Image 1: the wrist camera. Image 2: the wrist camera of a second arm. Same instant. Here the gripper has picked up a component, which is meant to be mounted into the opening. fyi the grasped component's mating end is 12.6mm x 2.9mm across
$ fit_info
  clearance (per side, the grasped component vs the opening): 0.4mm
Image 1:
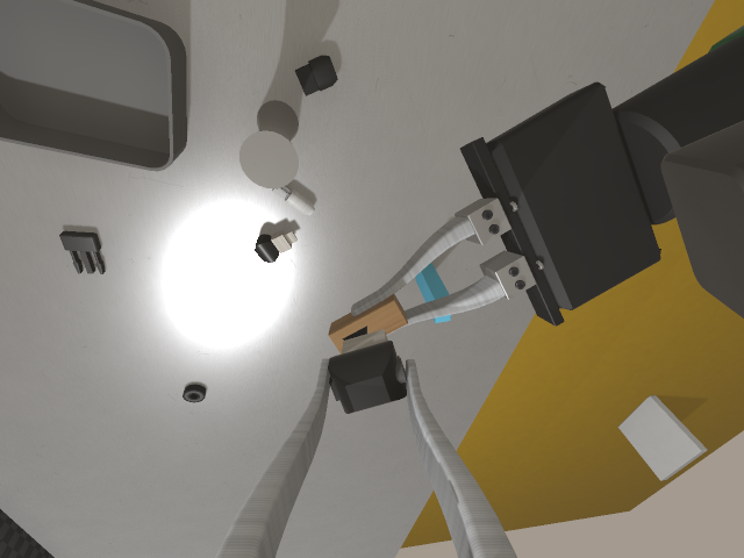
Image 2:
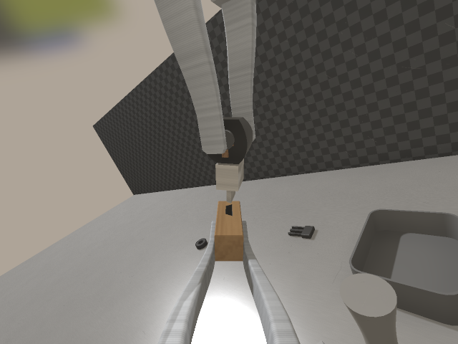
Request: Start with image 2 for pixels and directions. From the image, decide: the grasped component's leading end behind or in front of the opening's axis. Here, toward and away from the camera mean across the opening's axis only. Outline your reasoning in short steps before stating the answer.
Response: Image 2: tip at [230, 198], opening at [228, 209]
Image 1: tip at [367, 337], opening at [356, 335]
Let g be the gap along the axis, d the offset away from image 2's camera, and s the offset to the right in image 2
s ≈ 1.1 mm
In image 2 it looks 6.3 mm out along the axis: 0.87 g + 0.49 d = 6.3
In image 1 it looks 5.3 mm across the axis (right is positive): -0.83 d - 0.56 s = 5.3
Solving: g = 11.3 mm, d = -7.1 mm
Answer: in front
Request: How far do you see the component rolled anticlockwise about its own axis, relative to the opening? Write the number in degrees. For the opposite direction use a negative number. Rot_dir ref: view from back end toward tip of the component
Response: -12
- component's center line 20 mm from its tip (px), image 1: [367, 358]
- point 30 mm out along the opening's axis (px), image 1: [354, 366]
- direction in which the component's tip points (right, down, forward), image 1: [-0.02, -0.27, 0.96]
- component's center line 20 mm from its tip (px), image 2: [230, 164]
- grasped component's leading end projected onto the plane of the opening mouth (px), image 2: [230, 215]
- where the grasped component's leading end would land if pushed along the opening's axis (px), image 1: [367, 327]
